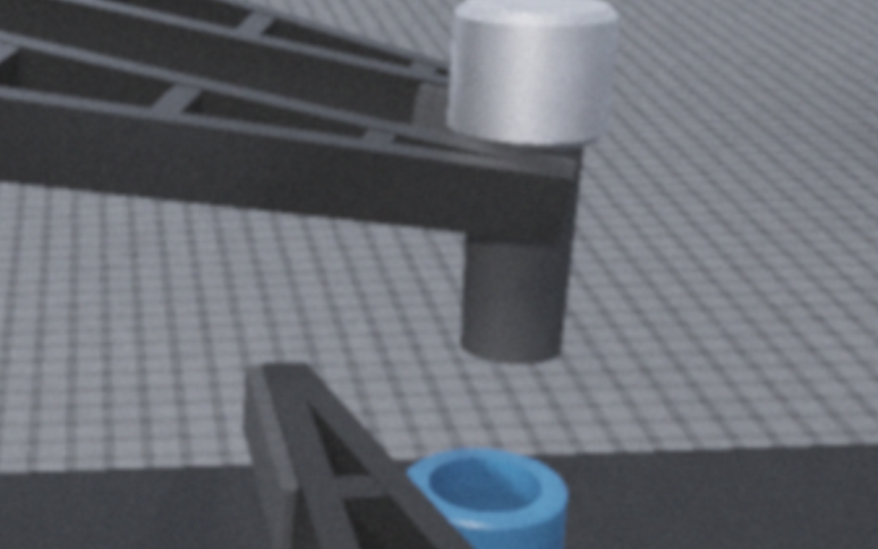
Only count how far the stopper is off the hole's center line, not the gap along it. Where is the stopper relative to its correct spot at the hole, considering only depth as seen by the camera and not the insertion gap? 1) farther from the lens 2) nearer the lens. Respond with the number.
1
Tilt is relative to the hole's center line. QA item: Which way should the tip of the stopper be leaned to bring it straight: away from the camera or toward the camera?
The tip should be leaned 5° away from the camera.
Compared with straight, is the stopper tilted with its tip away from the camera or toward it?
It's tilted with its tip toward the camera.
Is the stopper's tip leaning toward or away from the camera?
It's leaning toward the camera.
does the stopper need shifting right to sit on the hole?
no
